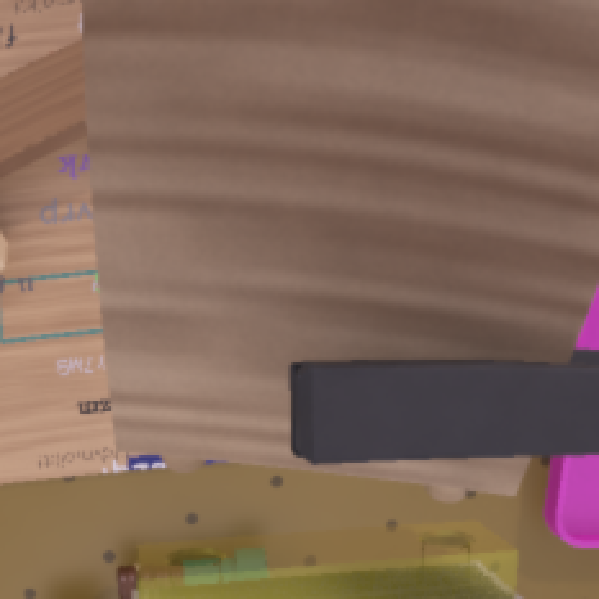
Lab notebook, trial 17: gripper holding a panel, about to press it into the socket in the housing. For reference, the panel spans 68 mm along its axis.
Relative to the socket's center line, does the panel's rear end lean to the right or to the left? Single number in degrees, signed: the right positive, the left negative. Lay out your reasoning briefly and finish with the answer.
Tip at [315, 473]
50 mm back along its center line: [367, 107]
If it were straight, that would be at [310, 93]
The difference has a component of 49.9 px to the right
At about 9.25 px/mm, that's 49.9 / 9.25 = 5.4 mm
Its rear end leans asin(5.4 / 50) = 6° that way, so its tip points to the left
Final answer: 6

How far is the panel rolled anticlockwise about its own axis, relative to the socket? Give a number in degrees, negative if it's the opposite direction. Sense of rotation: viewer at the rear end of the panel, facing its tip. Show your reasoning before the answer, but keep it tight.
Across its tip, its midline runs from [163, 458] to [465, 492]
Matched to the socket, that would run from [161, 484] to [459, 466]
So it's rolled about 14° clockwise
Final answer: -14

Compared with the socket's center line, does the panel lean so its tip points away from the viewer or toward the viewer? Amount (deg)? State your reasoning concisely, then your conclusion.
If it were straight, the panel would be seen about 78° from end-on
It's seen about 45° from end-on
Its rear end leans 78 - 45 = 33° toward the viewer, so its tip points away from the viewer
Final answer: away, 33°

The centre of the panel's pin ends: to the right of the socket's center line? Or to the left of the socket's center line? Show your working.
Tip at [315, 473], socket at [324, 546]
Gap along the axis ≈ 9.7 mm
Pushed straight in, it lands at [316, 544]
Its miss has a component of 8.4 px to the left
Scale that way ≈ 7.44 px/mm
Offset = 8.4 / 7.44 = 1.1 mm
Final answer: left

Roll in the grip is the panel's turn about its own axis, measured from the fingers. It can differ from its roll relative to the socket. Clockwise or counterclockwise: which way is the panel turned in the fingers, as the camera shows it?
clockwise

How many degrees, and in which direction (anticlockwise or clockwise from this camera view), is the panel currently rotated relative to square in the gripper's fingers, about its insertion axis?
14°, clockwise

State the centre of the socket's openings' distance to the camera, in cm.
10.8 cm
